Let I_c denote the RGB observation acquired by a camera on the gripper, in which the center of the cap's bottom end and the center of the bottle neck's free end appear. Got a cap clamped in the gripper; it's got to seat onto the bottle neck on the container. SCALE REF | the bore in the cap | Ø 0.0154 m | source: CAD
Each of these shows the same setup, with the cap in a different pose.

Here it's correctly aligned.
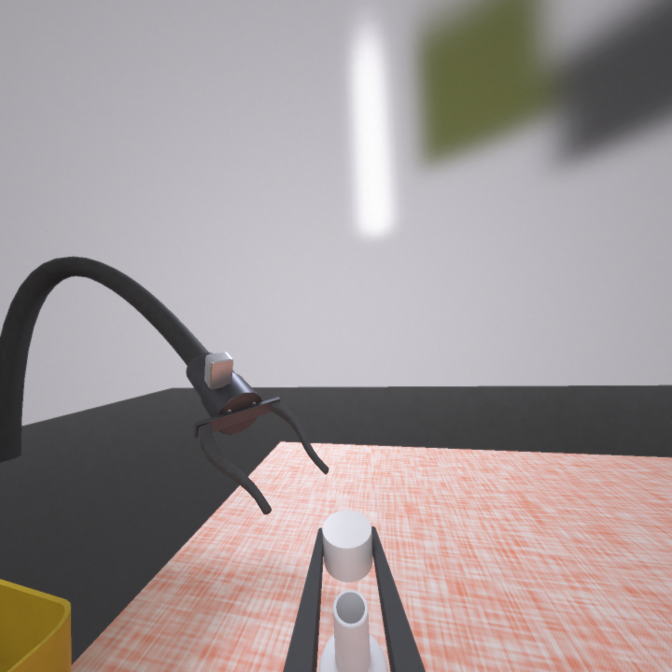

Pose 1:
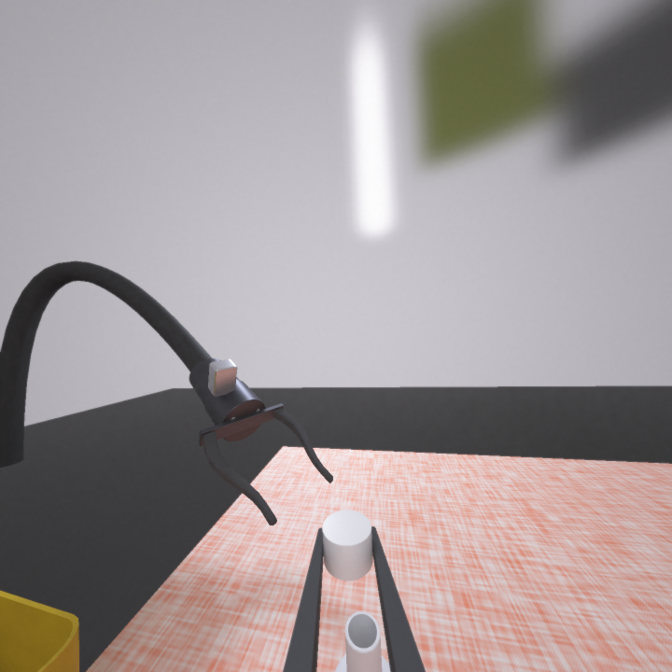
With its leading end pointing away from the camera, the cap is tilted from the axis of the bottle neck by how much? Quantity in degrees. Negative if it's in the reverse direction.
-2
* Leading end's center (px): (348, 558)
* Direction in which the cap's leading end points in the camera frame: [0.04, 1.00, -0.07]

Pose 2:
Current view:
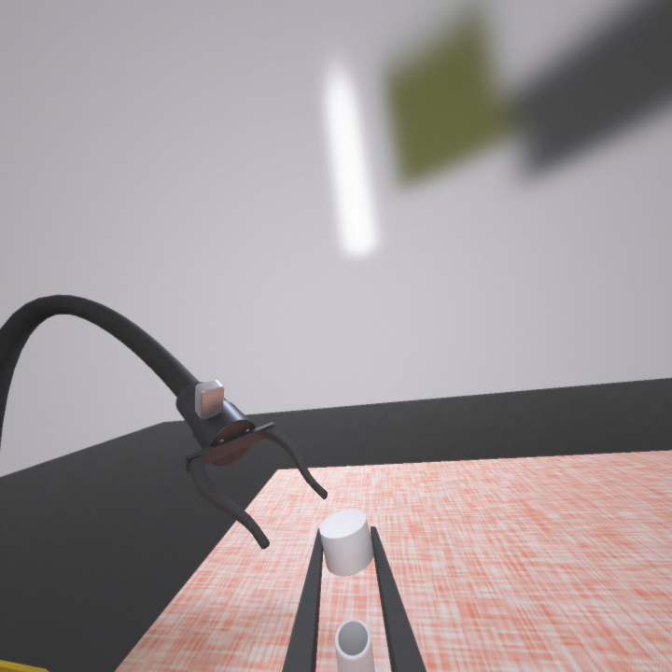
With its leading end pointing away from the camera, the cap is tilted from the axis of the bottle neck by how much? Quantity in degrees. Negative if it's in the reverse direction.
-7
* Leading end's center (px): (350, 557)
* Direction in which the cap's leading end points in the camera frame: [0.23, 0.95, -0.22]

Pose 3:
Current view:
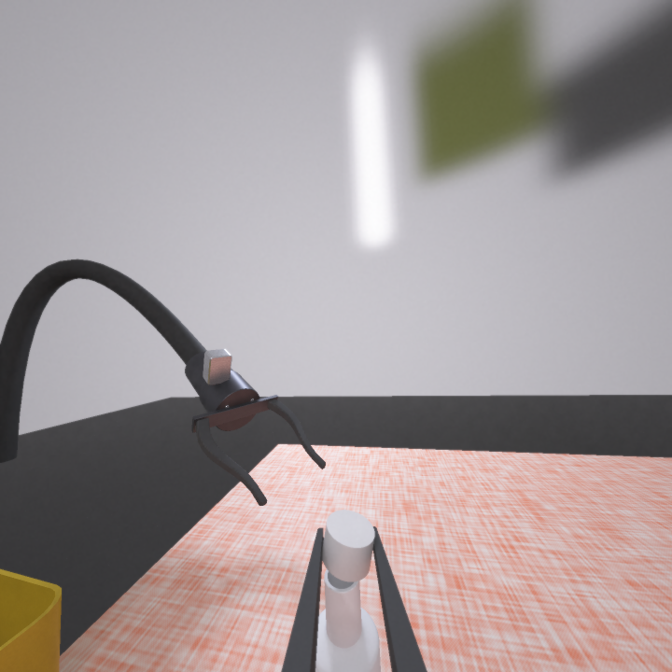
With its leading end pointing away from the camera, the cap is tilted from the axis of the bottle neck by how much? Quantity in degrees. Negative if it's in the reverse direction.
+1
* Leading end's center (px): (345, 558)
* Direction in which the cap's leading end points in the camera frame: [-0.16, 0.99, -0.05]

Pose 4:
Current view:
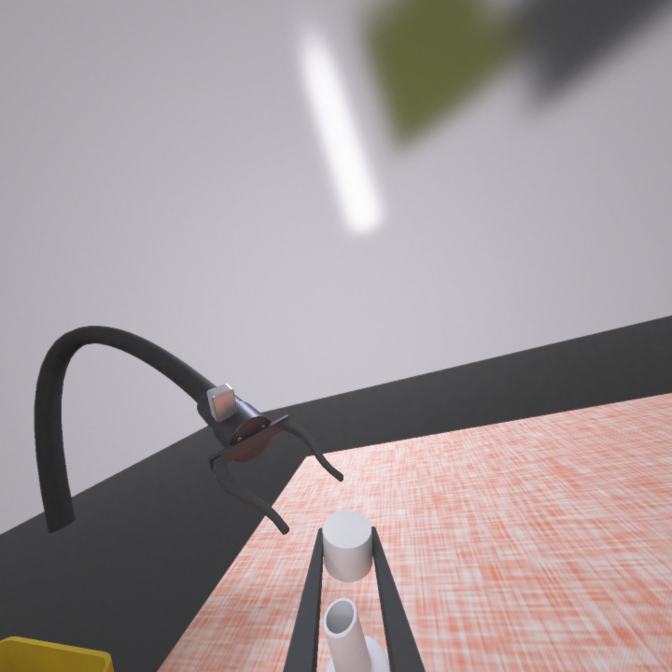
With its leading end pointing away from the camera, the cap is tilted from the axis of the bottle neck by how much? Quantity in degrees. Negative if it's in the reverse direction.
+5
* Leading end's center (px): (348, 558)
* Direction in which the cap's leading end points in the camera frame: [0.04, 1.00, -0.03]
